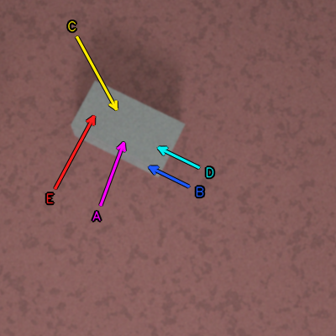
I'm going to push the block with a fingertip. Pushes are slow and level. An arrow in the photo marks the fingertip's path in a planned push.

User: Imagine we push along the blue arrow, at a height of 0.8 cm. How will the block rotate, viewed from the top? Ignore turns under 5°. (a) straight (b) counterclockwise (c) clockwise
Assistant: c
